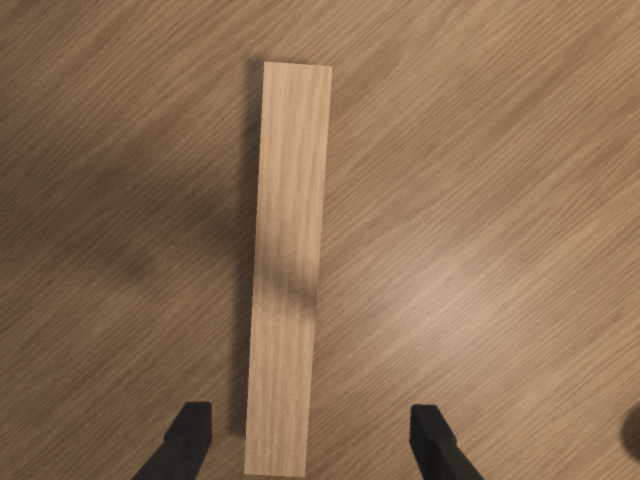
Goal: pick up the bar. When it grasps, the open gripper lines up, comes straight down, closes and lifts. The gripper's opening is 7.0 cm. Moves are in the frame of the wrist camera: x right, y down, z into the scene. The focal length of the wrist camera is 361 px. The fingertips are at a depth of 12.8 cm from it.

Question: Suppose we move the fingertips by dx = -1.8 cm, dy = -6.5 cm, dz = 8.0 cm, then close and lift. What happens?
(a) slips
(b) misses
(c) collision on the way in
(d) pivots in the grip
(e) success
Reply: e

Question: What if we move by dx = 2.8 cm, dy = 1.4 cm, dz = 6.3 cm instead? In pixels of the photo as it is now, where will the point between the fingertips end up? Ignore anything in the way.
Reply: (367, 389)

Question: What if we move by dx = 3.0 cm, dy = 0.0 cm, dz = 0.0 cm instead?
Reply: (395, 423)
